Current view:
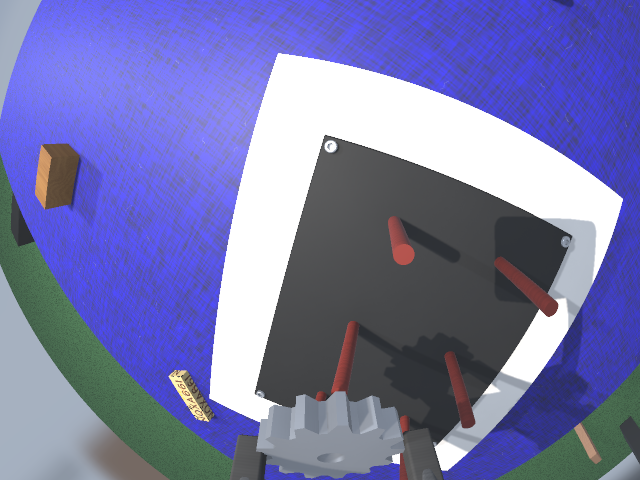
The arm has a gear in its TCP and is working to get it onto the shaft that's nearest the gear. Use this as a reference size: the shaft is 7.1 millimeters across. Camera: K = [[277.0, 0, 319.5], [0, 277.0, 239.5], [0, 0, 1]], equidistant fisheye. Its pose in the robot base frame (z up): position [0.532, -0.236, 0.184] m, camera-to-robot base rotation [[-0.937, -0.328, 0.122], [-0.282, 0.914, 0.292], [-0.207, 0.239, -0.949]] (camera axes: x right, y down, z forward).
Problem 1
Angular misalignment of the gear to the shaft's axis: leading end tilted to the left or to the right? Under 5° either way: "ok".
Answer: left
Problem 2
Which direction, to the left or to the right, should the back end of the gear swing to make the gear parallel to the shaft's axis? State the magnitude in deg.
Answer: left, 14°
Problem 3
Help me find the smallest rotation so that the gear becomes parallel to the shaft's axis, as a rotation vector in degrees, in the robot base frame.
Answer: [5, 15, 0]
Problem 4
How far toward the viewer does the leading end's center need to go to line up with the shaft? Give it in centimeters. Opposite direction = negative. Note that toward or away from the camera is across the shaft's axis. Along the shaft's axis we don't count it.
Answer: -0.39
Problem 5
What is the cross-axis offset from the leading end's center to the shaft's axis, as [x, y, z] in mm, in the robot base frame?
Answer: [-0.9, 3.8, 0.0]
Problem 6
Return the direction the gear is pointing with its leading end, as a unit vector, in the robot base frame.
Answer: [0.25, -0.08, -0.96]
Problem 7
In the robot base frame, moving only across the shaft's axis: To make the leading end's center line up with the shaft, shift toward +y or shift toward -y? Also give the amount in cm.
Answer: +y, 0.38 cm
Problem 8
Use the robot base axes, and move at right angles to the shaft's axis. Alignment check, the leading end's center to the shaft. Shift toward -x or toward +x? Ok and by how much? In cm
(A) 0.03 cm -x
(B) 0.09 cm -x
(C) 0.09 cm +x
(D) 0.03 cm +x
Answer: B
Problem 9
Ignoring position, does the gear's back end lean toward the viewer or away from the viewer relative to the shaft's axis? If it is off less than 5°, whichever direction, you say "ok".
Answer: away
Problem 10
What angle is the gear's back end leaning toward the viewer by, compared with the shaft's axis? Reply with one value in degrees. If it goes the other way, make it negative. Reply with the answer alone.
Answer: -7
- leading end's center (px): x=330, y=429
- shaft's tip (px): x=339, y=393
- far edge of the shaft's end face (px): x=338, y=398
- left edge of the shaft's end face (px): x=331, y=391
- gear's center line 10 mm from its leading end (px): x=331, y=452
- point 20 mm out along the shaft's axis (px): x=331, y=428
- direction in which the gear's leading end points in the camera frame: [-0.01, -0.39, 0.92]
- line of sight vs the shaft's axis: 46°
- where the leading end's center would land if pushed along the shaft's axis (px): x=340, y=387
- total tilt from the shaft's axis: 15°
